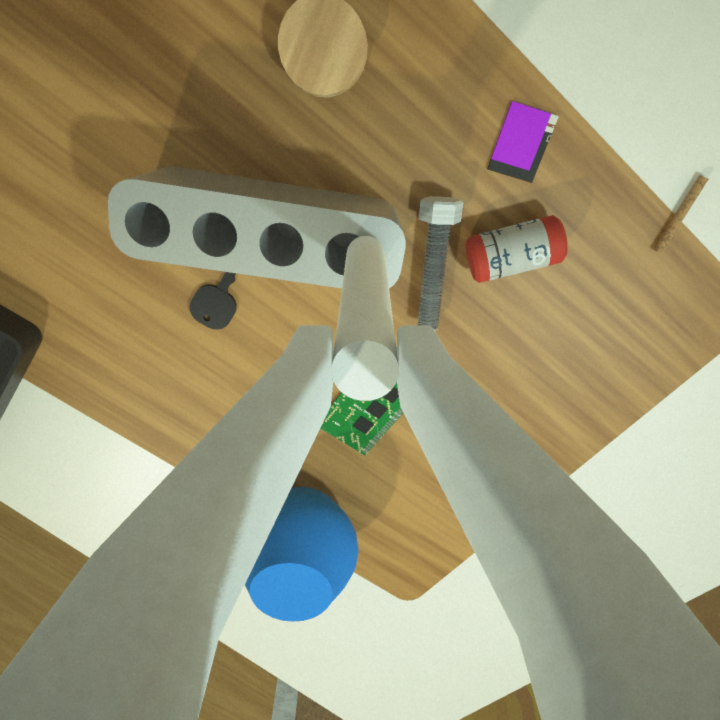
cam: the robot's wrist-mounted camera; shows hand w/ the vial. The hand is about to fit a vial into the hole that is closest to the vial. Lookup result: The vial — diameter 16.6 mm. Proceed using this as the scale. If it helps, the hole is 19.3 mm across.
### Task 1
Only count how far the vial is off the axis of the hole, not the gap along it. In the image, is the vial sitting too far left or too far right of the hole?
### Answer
Right
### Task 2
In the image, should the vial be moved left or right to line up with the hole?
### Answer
Left
